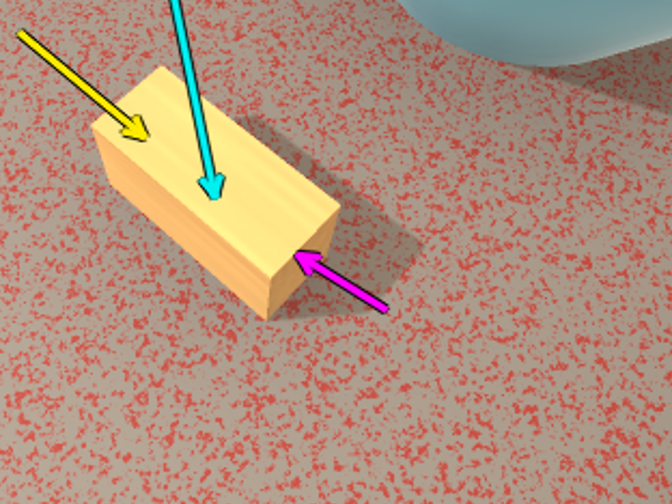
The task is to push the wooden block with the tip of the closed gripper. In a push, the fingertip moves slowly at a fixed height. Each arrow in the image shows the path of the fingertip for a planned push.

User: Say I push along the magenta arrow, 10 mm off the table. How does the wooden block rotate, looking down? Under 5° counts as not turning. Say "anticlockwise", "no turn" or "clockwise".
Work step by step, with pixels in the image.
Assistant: The push goes from [384, 308] to [299, 255].
In the image, it goes mostly left.
The center of mass is at [214, 193]. Projected to the push's height, it's at [214, 201].
The push's line passes through the center of mass.
Pushing left, through the center of mass, slides it with almost no turn.
Answer: no turn
